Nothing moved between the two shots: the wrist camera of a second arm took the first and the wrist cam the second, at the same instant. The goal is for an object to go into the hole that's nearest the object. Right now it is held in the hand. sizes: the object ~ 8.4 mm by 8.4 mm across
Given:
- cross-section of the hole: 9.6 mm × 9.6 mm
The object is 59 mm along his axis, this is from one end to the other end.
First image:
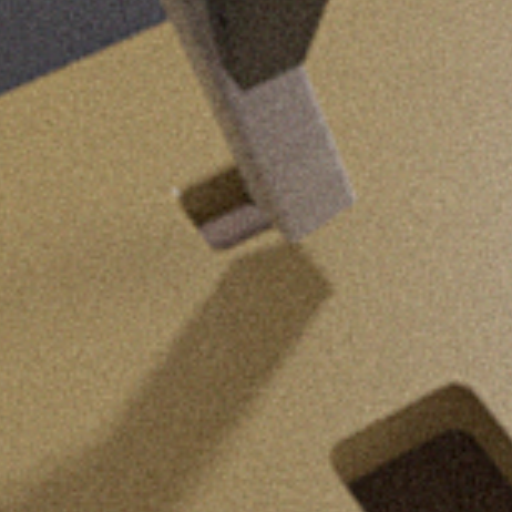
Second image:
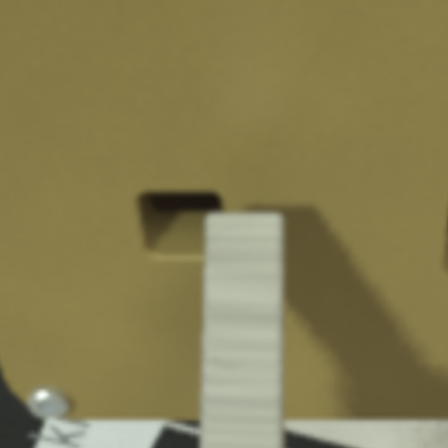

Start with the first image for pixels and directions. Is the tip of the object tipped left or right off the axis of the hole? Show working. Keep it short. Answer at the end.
Tip at (304, 199)
10 mm back along its center line: (280, 144)
If it were straight, that would be at (299, 133)
The difference has a component of 19.8 px left
At about 10.2 px/mm, that's 19.8 / 10.2 = 1.9 mm
Its tail end leans asin(1.9 / 10) = 11° that way, so its tip points right
Answer: right
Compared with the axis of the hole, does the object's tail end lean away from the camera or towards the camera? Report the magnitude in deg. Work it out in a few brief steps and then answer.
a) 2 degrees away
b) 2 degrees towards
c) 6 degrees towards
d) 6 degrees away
Tip at (304, 199)
10 mm back along its center line: (280, 144)
If it were straight, that would be at (299, 133)
The difference has a component of 7.9 px towards the camera
At about 7.67 px/mm, that's 7.9 / 7.67 = 1.0 mm
Its tail end leans asin(1.0 / 10) = 6° that way, so its tip points away from the camera
Answer: c
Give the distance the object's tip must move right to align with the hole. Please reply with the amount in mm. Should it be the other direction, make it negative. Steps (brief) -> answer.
Tip at (304, 199), hole at (233, 203)
Gap along the axis ≈ 5.6 mm
Pushed straight in, it lands at (306, 234)
Its miss has a component of 70.6 px right
Scale that way ≈ 9.65 px/mm
Offset = 70.6 / 9.65 = 7.3 mm
Answer: -7.3
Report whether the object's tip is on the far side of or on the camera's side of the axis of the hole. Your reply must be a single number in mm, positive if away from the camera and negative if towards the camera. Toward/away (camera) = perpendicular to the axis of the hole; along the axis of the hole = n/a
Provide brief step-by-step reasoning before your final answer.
The first image: tip at (304, 199), hole at (233, 203)
The second image: tip at (246, 232), hole at (183, 226)
Let g be the gap along the axis, d the offset away from the first image's camera, and s the offset to the right in the first image
s ≈ 7.3 mm
In the first image it looks -0.4 mm out along the axis: 0.64 g + 0.77 d - 0.02 s = -0.4
In the second image it looks -0.2 mm out along the axis: 0.68 g - 0.22 d - 0.7 s = -0.2
Solving: g = 5.6 mm, d = -5.0 mm
Answer: -5.0
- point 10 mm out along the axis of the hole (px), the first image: (226, 139)
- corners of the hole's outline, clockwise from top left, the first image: (170, 192), (249, 155), (295, 213), (215, 253)
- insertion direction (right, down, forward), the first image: [0.06, 0.71, 0.70]
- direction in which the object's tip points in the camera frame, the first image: [0.24, 0.61, 0.76]
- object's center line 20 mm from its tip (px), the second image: (244, 395)
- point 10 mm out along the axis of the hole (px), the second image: (178, 289)
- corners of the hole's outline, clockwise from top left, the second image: (136, 193), (221, 193), (226, 256), (147, 256)
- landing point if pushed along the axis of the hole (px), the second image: (247, 197)
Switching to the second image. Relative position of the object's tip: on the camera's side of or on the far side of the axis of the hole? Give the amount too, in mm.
camera's side, 5.3 mm
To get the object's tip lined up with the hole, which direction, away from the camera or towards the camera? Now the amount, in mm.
away, 5.3 mm
